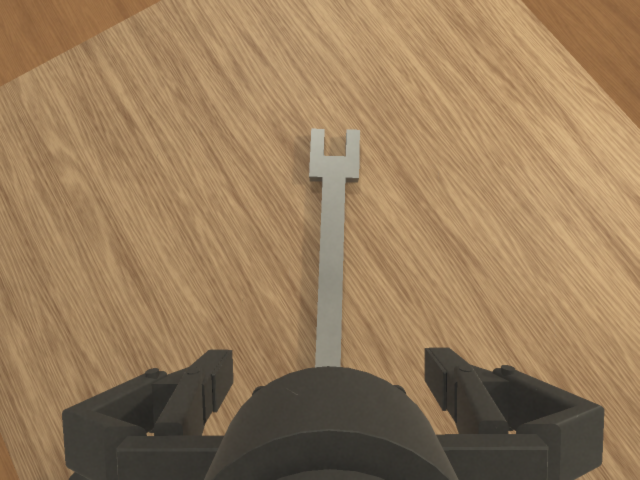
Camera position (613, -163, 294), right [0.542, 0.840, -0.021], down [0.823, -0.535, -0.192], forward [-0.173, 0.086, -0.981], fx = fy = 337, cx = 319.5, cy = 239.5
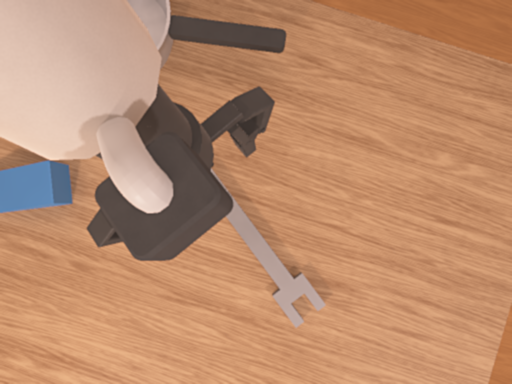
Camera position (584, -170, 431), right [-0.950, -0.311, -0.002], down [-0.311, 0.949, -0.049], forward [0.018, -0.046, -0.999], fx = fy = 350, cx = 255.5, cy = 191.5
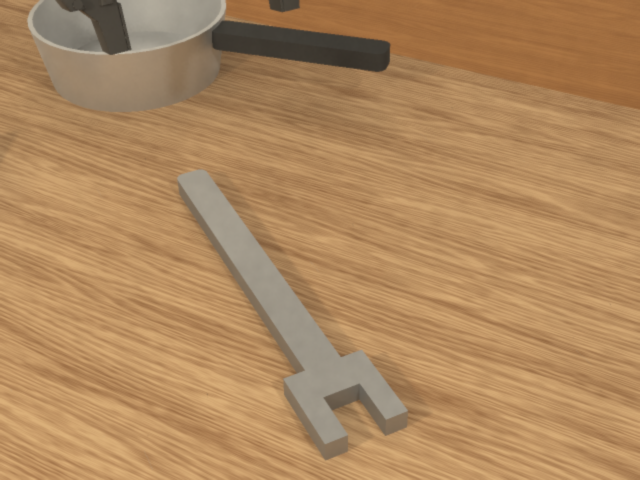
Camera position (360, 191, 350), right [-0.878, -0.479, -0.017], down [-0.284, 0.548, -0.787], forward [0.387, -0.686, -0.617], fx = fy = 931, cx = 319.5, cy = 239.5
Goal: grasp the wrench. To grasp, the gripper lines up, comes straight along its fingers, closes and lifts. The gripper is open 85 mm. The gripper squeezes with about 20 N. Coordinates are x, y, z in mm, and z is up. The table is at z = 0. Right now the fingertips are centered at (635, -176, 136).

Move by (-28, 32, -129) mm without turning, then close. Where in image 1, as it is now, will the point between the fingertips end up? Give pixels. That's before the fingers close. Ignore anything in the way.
(340, 287)

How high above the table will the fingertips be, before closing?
8 mm

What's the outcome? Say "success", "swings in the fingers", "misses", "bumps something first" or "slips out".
success
